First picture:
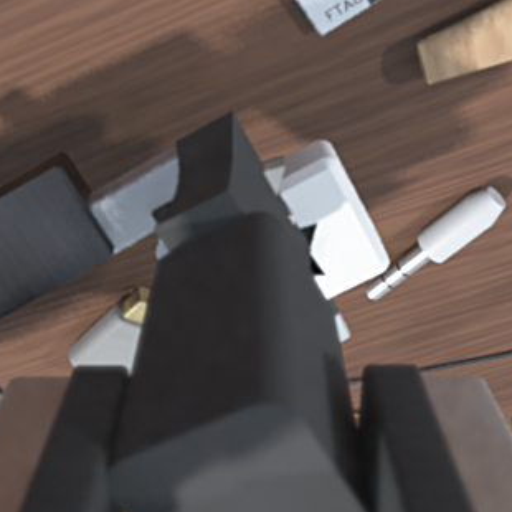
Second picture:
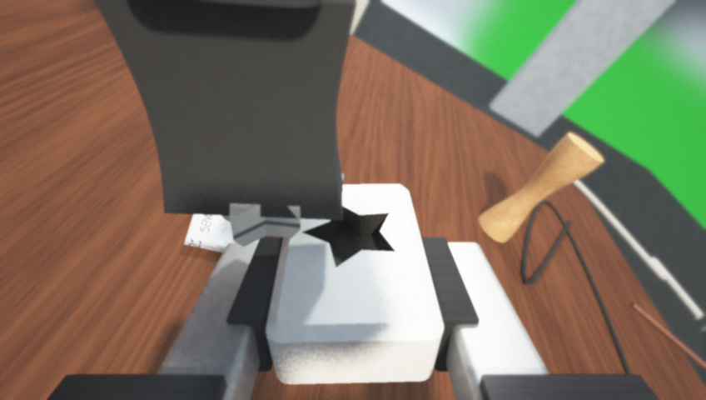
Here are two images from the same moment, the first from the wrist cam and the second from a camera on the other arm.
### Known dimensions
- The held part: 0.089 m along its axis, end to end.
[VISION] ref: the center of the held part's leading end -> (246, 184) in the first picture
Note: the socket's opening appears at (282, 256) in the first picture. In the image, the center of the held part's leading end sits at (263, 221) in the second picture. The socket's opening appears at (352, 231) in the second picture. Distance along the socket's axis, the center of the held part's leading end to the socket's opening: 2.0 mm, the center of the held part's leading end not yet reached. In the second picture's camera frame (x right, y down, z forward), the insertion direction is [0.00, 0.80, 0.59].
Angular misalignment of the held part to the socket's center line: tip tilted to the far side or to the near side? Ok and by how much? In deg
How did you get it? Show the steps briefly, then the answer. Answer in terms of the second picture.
If it were straight, the held part would be seen about 51° from end-on
It's seen about 48° from end-on
Its tail end leans 51 - 48 = 3° to the near side, so its tip points to the far side
Answer: Far side, 3°
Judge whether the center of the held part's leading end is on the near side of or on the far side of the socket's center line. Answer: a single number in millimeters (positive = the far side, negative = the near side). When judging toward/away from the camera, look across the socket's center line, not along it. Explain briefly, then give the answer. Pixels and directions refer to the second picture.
The second picture: tip at (263, 221), socket at (352, 231)
The first picture: tip at (246, 184), socket at (282, 256)
Let g be the gap along the axis, d the offset away from the second picture's camera, and s the offset to the right in the second picture
s ≈ -19.3 mm
In the second picture it looks 2.2 mm out along the axis: 0.75 g + 0.65 d + 0.11 s = 2.2
In the first picture it looks -5.8 mm across the axis (right is positive): 0.87 d + 0.49 s = -5.8
Solving: g = 2.1 mm, d = 4.2 mm
Answer: 4.2
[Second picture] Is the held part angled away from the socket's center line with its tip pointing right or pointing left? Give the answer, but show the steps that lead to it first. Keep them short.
Tip at (263, 221)
30 mm back along its center line: (248, 90)
If it were straight, that would be at (238, 88)
The difference has a component of 10.2 px right
At about 5.98 px/mm, that's 10.2 / 5.98 = 1.7 mm
Its tail end leans asin(1.7 / 30) = 3° that way, so its tip points left
Answer: Left
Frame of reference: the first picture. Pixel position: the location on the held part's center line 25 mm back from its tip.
(246, 237)
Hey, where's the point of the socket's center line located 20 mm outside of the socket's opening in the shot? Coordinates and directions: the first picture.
(287, 298)
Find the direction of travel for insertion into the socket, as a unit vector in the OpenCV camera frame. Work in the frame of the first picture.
[0.01, -0.42, 0.91]
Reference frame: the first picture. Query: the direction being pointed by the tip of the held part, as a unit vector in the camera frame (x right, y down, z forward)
[0.01, -0.49, 0.87]
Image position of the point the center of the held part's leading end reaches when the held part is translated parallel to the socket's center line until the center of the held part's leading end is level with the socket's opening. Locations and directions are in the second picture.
(264, 228)
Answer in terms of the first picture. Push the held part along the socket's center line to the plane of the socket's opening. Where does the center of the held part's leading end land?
(246, 181)
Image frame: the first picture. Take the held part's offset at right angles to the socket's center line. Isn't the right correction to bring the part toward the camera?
No
